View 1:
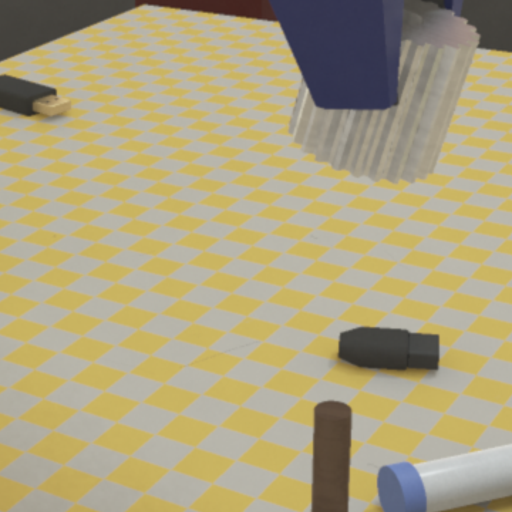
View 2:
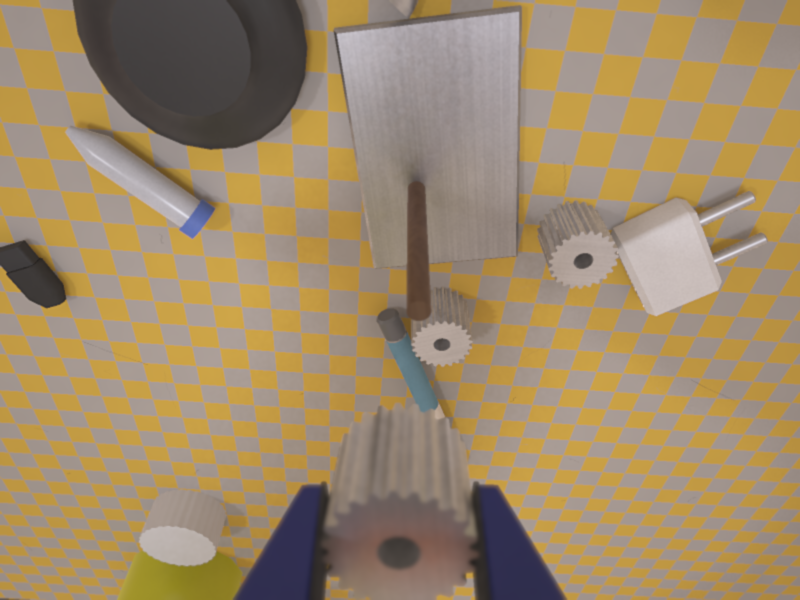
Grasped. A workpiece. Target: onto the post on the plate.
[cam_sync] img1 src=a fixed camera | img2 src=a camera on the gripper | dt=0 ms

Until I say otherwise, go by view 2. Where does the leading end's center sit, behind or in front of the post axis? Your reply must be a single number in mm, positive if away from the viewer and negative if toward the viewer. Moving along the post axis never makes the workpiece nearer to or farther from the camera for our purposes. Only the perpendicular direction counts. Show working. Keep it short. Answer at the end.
View 2: leading end at (402, 456), post at (418, 311)
View 1: leading end at (361, 146), post at (333, 410)
Let g be the gap along the axis, d the offset away from view 2's camera, and s the offset to the right in view 2
s ≈ -3.5 mm
In view 2 it looks 26.1 mm out along the axis: 0.62 g + 0.78 d + 0.02 s = 26.1
In view 1 it looks 2.9 mm across the axis (right is positive): -0.94 d - 0.33 s = 2.9
Solving: g = 44.5 mm, d = -1.9 mm
Answer: -1.9
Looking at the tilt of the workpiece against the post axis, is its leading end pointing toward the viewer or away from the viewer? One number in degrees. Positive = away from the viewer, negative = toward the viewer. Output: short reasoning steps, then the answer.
If it were straight, the workpiece would be seen about 53° from end-on
It's seen about 38° from end-on
Its rear end leans 53 - 38 = 15° toward the viewer, so its leading end points away from the viewer
Answer: 15
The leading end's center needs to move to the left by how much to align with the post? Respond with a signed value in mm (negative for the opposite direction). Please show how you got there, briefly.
Leading end at (402, 456), post at (418, 311)
Gap along the axis ≈ 44.3 mm
Pushed straight on, it lands at (404, 305)
Its miss has a component of 14.4 px to the left
Scale that way ≈ 4.1 px/mm
Offset = 14.4 / 4.1 = 3.5 mm
Answer: -3.5
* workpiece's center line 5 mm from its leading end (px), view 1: (370, 117)
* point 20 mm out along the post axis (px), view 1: (336, 298)
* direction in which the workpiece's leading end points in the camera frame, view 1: [-0.20, 0.87, 0.45]
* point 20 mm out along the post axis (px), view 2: (420, 368)
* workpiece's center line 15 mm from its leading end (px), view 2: (400, 519)
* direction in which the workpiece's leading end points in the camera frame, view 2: [0.03, -0.39, 0.92]
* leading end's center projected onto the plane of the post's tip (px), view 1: (351, 402)
